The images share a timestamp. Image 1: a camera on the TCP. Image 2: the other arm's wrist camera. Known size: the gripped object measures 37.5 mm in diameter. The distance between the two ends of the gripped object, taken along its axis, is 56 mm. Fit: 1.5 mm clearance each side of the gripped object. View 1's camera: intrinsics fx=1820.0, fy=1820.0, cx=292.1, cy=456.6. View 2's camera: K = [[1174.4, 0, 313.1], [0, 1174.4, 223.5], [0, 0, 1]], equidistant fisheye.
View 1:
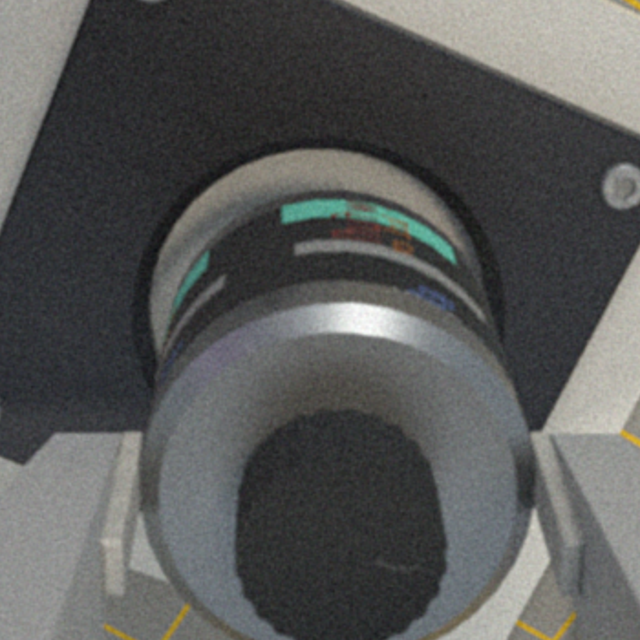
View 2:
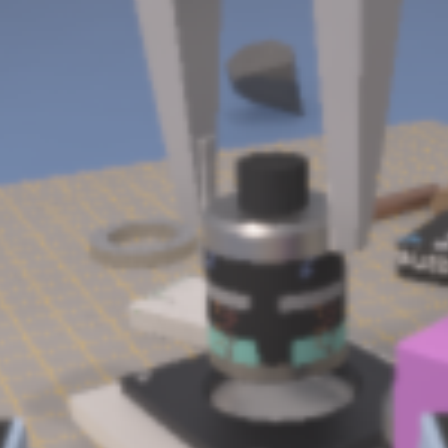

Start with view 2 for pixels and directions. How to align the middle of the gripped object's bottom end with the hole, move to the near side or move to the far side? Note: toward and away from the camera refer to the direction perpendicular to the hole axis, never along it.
near side

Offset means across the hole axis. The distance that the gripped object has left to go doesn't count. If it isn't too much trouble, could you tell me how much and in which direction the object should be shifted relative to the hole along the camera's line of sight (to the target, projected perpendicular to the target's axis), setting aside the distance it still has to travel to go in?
0.9 mm toward the camera

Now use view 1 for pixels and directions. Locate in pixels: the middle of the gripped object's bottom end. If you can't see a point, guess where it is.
[329, 343]

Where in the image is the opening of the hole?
[318, 321]

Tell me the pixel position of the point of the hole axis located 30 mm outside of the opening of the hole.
[323, 414]

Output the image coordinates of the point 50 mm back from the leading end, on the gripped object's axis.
[339, 528]

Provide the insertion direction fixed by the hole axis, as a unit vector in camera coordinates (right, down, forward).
[0.00, -0.39, 0.92]

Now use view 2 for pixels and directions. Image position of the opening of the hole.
[282, 382]

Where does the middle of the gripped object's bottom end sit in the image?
[278, 358]

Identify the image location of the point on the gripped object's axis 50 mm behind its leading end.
[272, 182]

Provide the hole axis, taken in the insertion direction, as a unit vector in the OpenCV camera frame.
[0.03, 0.95, 0.32]

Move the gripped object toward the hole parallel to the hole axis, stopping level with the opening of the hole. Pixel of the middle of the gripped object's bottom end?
[279, 380]

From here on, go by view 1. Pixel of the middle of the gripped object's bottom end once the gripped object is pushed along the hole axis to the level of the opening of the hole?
[327, 324]

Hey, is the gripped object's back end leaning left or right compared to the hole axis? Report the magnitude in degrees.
0°

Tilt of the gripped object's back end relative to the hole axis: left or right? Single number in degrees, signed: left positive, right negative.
0
